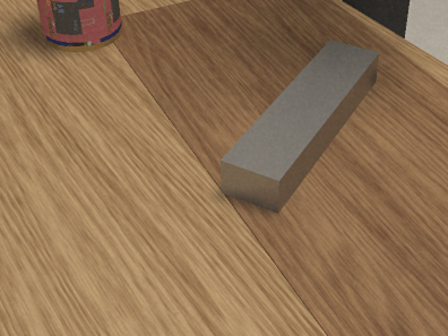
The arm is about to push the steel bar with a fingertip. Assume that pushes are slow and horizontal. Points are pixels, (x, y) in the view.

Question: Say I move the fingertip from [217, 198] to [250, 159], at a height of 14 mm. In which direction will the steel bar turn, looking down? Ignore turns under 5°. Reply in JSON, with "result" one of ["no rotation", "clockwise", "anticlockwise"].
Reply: {"result": "no rotation"}
